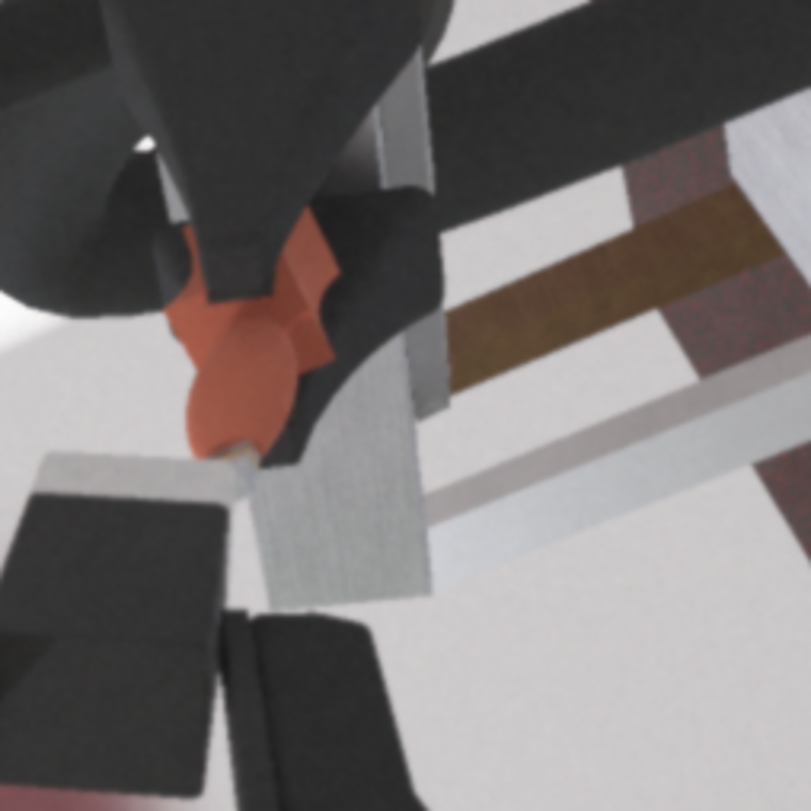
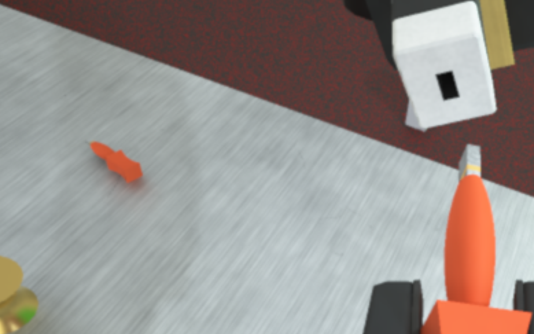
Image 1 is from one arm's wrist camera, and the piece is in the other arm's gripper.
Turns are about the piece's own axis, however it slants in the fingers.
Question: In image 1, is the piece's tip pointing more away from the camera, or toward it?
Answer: toward
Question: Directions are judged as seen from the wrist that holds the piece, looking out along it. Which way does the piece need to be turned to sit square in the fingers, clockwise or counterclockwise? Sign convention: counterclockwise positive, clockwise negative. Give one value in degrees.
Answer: 17
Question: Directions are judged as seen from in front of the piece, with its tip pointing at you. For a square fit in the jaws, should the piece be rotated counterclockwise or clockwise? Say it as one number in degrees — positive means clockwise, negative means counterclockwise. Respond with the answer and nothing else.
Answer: 17
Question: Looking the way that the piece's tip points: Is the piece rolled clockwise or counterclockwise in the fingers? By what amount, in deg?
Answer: clockwise, 17 degrees
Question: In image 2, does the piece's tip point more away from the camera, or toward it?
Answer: away
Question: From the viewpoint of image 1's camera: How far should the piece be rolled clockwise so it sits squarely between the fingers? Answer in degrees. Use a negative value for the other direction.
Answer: 17
